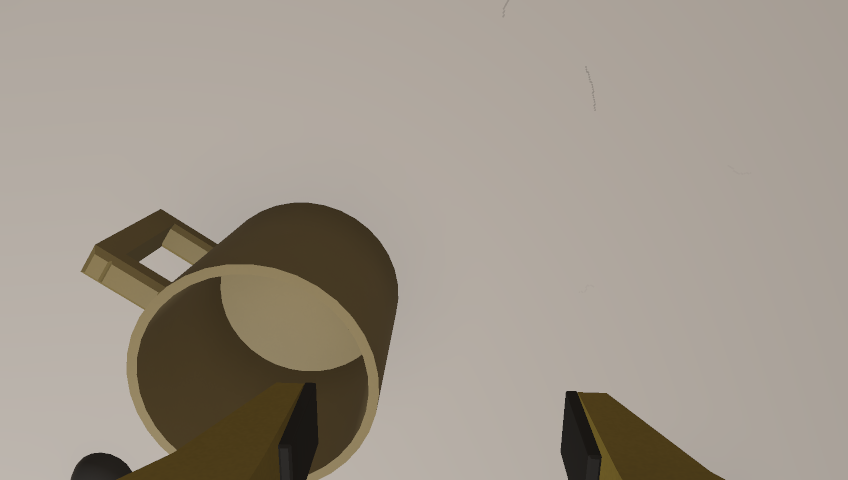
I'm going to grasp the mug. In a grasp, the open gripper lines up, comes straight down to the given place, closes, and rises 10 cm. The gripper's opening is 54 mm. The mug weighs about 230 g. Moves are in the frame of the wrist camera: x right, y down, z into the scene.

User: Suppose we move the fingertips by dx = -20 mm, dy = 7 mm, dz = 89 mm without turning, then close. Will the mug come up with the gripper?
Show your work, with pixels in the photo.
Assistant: Open fingertips: (304, 364) and (453, 368)
Their height above the table: 67 mm
Way in: clear.
The fingers overlap it by 18 mm from their tips.
Width at the pads: 3 mm
Once gripped, the pads press on it head-on.
Weight: about 230 g
Center of mass: (276, 315), 46 mm horizontally from the middle of where it's gripped
The pads can hold that.
Answer: Yes.

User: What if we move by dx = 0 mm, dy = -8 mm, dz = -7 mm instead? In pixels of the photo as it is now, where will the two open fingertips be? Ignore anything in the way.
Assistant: (312, 384) and (569, 392)

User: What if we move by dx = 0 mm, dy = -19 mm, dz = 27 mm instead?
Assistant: (334, 314) and (540, 320)

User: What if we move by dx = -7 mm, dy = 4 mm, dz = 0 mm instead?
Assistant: (284, 429) and (529, 437)

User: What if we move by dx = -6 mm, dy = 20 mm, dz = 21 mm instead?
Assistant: (308, 466) and (520, 474)

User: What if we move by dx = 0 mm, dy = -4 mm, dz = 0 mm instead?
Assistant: (317, 396) and (562, 404)

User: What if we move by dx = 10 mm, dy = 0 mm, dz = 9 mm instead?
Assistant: (367, 402) and (598, 410)

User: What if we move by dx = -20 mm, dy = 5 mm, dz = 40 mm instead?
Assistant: (272, 392) and (461, 398)
